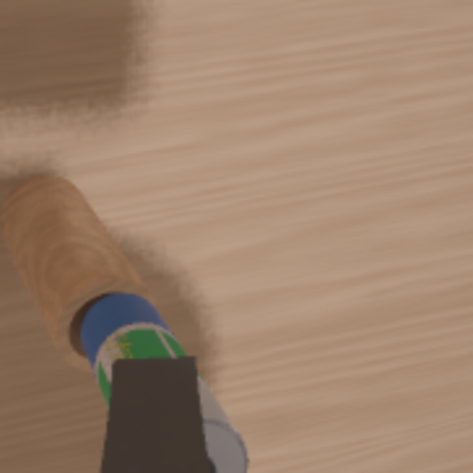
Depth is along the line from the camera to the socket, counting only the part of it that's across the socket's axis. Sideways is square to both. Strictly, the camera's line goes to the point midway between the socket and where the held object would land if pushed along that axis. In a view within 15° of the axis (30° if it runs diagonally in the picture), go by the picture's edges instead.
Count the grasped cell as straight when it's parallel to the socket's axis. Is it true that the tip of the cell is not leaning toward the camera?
Yes
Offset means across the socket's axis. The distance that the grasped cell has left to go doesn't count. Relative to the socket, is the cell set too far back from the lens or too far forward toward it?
Too far forward toward the lens, 5 mm.
